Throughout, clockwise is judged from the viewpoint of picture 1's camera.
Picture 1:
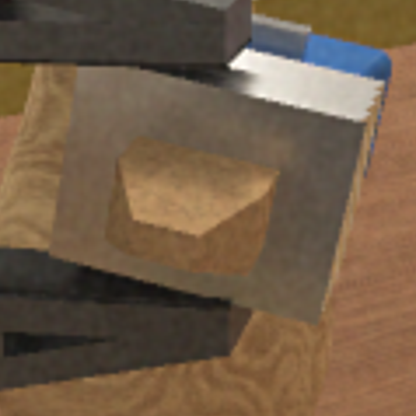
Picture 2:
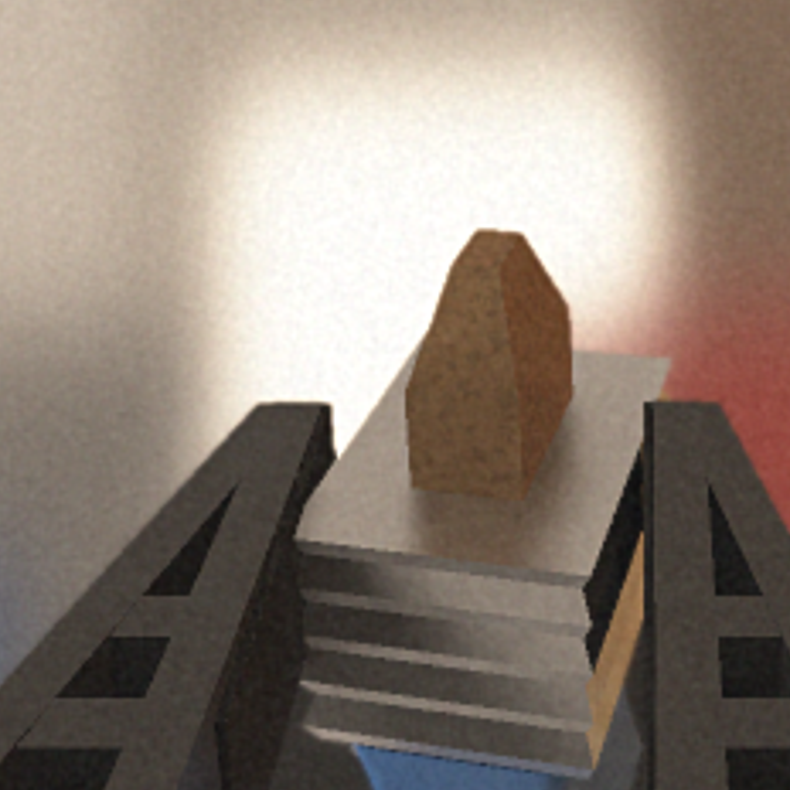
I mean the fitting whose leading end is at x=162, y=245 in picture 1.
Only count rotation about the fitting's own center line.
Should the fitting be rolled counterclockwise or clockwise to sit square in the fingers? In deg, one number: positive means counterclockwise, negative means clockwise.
12
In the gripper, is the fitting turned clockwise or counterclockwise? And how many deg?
12° clockwise
